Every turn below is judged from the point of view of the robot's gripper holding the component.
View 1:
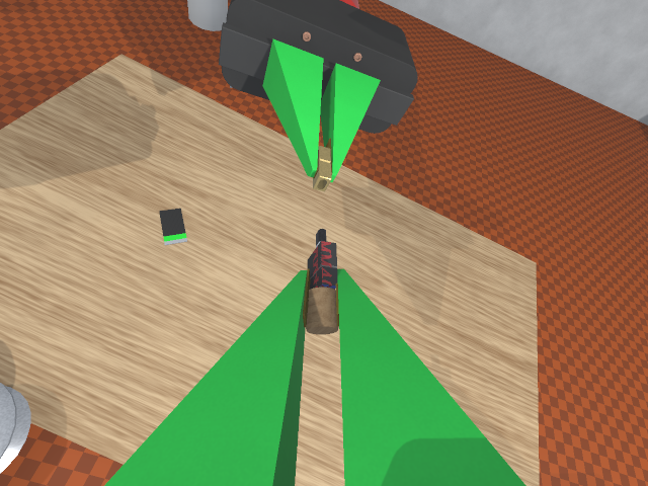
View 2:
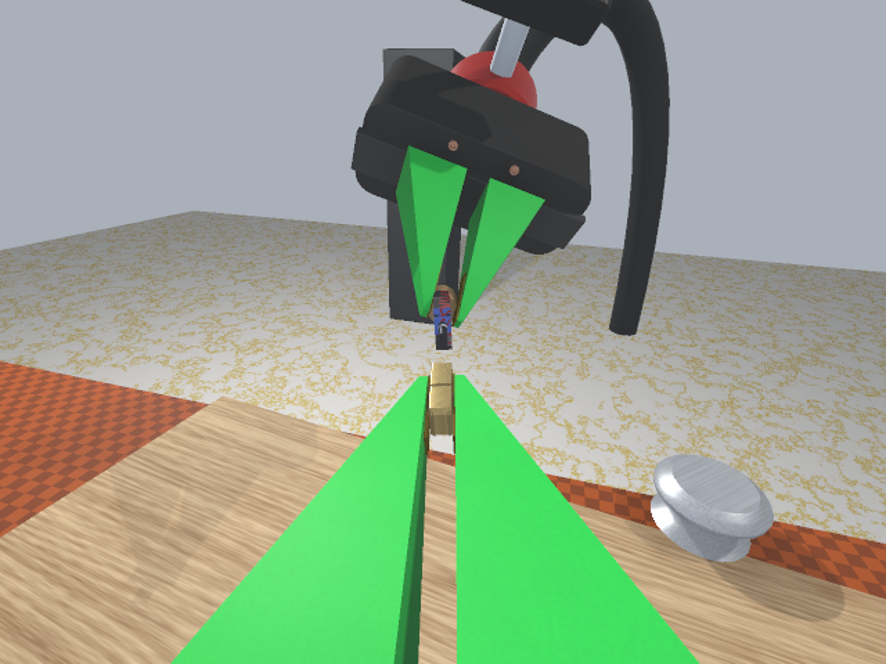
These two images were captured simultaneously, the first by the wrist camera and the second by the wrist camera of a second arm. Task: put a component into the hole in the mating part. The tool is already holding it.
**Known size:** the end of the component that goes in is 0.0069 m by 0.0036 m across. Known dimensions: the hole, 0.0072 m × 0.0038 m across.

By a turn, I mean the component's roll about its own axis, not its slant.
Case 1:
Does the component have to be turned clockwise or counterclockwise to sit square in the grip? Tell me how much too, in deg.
Counterclockwise, 23 degrees
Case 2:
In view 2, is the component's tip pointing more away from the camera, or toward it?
Toward
